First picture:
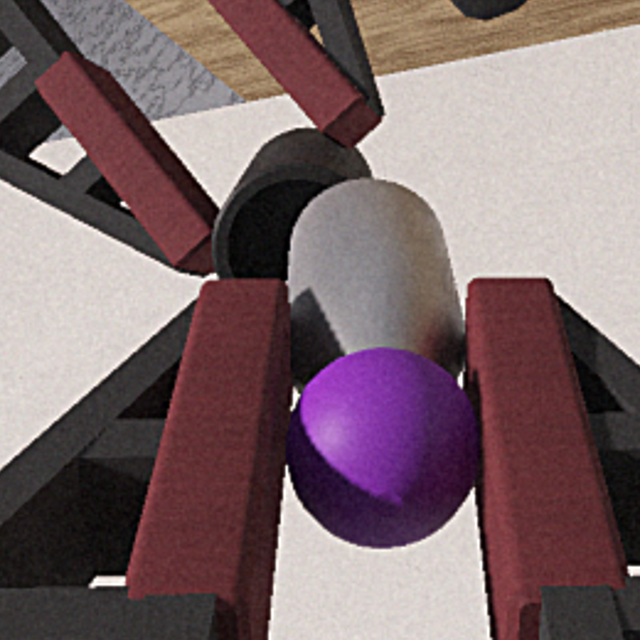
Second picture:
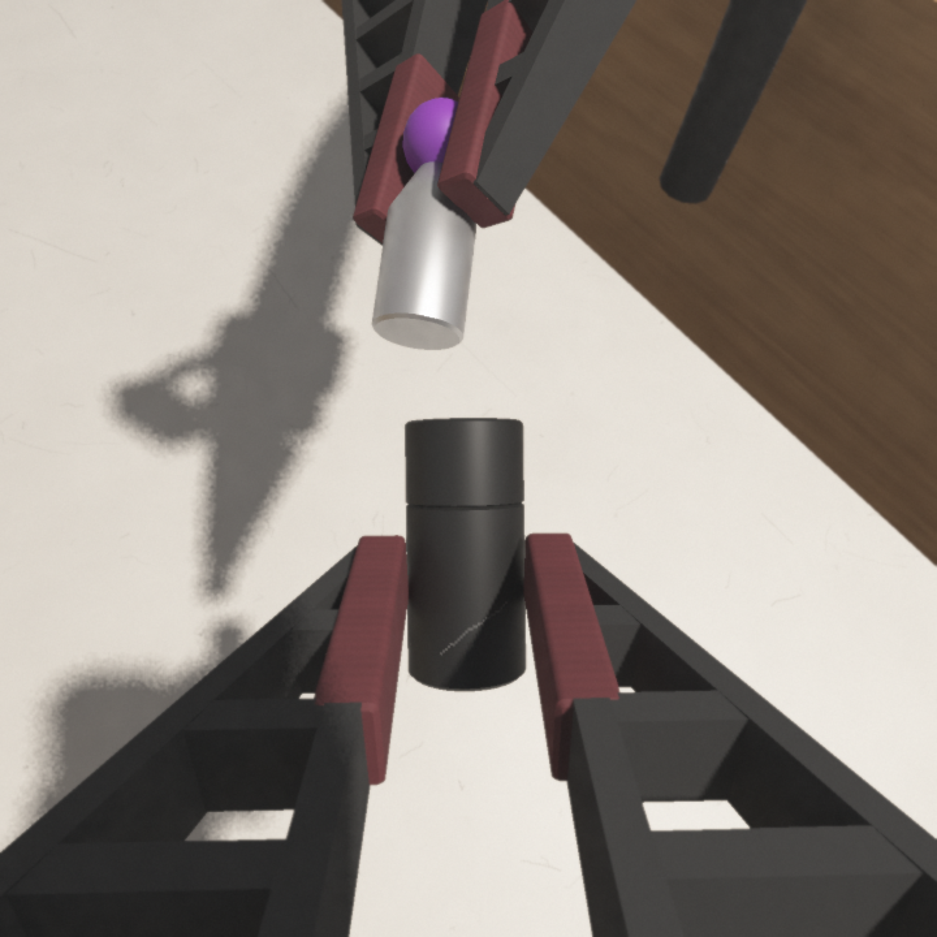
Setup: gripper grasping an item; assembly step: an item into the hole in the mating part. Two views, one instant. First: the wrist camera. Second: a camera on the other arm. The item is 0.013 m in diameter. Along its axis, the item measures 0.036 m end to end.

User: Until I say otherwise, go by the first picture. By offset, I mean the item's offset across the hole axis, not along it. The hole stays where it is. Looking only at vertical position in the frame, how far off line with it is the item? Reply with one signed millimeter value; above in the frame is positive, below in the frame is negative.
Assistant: +2.4 mm

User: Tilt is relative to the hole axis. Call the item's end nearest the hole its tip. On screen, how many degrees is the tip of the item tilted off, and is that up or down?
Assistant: 12°, up

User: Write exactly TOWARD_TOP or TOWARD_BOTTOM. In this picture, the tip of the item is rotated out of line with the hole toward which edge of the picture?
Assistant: TOWARD_TOP

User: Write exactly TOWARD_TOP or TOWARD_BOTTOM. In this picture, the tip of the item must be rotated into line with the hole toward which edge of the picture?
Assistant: TOWARD_BOTTOM

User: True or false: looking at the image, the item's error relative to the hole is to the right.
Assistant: True
